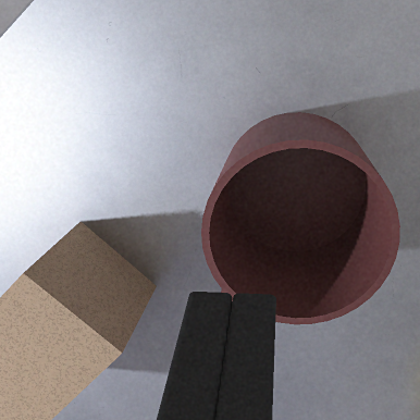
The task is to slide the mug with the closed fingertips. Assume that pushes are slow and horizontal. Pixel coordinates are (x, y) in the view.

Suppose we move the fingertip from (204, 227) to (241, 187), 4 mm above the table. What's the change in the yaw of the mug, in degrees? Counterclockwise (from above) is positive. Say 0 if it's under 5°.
-17
